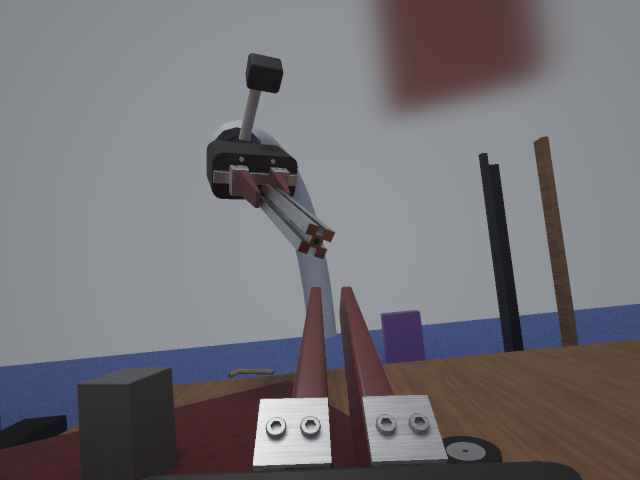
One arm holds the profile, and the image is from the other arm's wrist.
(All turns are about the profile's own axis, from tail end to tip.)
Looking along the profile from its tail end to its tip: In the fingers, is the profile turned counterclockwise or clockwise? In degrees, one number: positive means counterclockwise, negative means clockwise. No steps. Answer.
19
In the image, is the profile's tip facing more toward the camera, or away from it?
Toward
